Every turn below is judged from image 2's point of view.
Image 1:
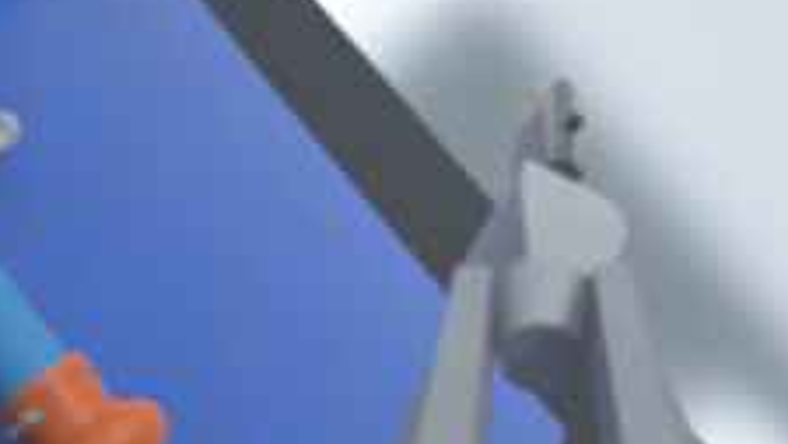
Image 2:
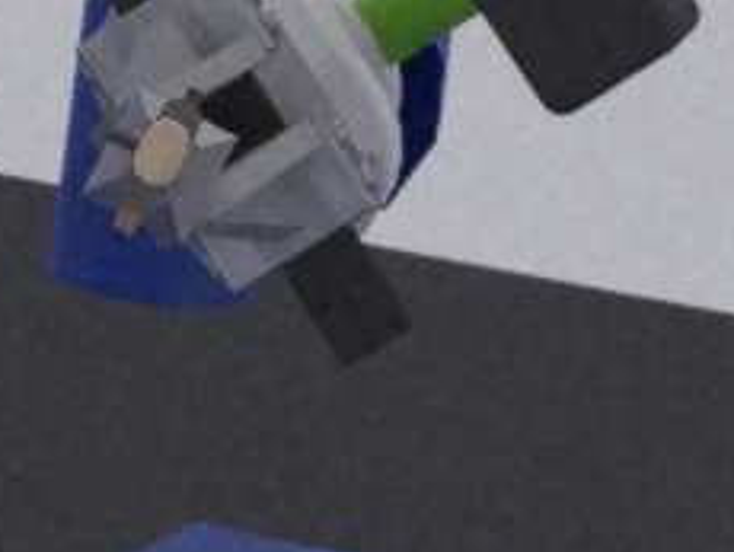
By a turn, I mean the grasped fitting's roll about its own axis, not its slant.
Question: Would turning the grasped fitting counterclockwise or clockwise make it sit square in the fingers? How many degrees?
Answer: clockwise, 30°

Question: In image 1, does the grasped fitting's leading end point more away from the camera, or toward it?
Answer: away

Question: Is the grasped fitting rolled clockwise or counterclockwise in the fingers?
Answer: counterclockwise

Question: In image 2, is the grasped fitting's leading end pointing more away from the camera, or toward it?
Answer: toward
